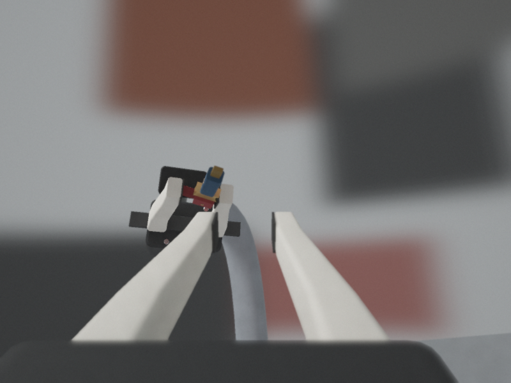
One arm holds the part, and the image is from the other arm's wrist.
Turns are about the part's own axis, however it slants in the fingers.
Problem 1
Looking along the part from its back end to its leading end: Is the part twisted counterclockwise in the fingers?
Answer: Yes
